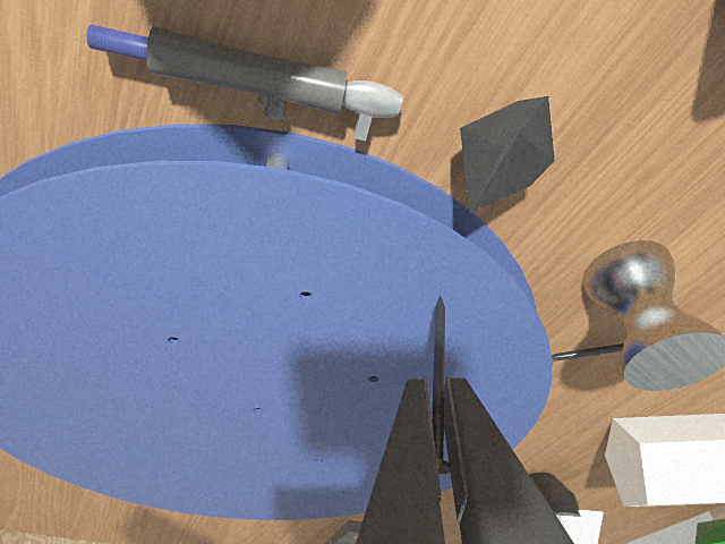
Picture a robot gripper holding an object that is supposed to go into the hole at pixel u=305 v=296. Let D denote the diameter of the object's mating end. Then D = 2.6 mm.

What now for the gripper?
Swing the object's tail end 8 degrees right and 5 degrees toward the camera, pivoting on its tip. Shift the object 34.8 mm left and 1.9 mm toward the camera. Then push it straight in.
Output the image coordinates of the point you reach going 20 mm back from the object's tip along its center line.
(439, 363)
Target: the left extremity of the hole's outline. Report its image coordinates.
(299, 296)
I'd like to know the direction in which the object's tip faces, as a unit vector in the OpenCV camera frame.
[0.12, -0.76, 0.64]
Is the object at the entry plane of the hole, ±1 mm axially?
yes
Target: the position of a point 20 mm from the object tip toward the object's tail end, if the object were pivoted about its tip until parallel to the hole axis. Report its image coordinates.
(451, 360)
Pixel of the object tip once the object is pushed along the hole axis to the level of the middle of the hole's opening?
(440, 295)
